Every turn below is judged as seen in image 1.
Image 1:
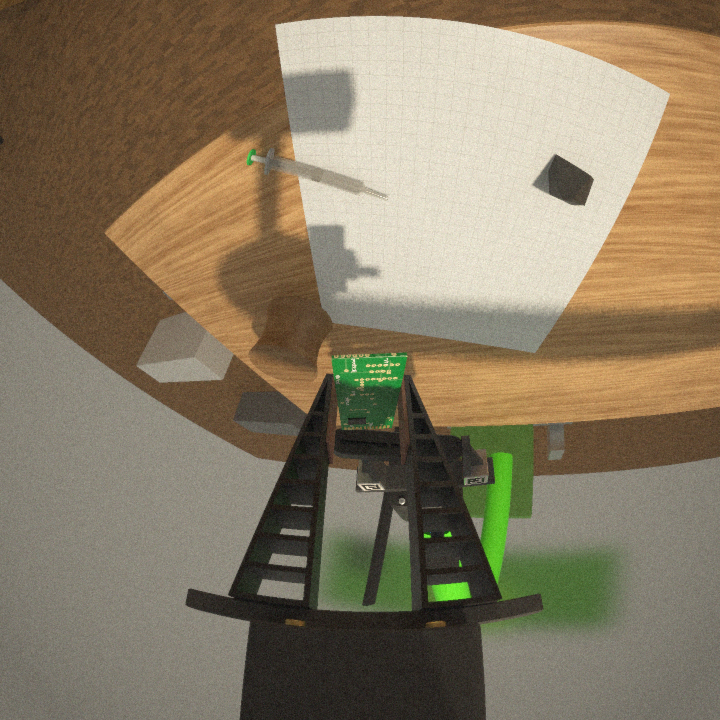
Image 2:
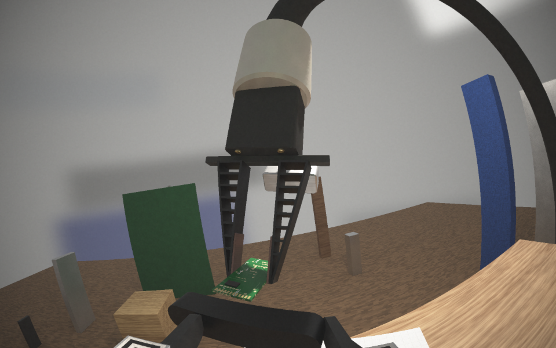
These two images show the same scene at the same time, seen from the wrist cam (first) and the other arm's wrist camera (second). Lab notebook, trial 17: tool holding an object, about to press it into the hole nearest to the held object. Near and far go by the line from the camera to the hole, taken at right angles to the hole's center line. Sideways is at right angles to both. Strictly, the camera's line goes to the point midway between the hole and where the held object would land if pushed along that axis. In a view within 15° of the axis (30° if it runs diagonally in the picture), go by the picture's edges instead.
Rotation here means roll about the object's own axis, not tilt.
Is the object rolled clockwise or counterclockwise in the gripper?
Counterclockwise
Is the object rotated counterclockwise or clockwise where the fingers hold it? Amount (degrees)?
Counterclockwise, 4°
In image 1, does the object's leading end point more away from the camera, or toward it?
Away
